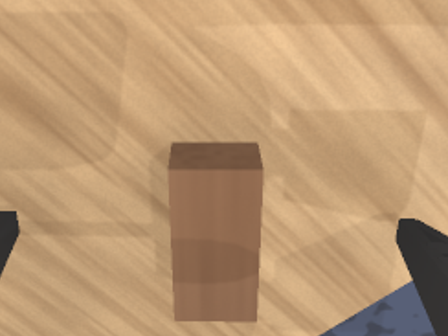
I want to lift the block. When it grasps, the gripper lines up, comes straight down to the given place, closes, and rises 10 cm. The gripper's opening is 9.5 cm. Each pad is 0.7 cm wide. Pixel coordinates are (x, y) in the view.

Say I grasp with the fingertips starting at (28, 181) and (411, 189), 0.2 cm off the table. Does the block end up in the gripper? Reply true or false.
true
